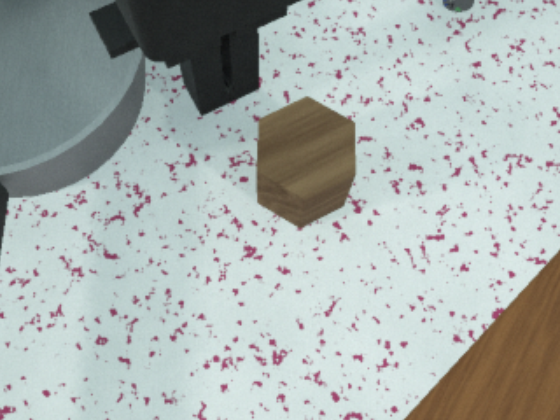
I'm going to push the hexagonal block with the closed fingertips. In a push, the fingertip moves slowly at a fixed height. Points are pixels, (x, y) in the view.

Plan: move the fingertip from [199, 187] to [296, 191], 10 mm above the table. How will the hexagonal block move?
It slides, and turns counterclockwise by about 30° (seen from above).
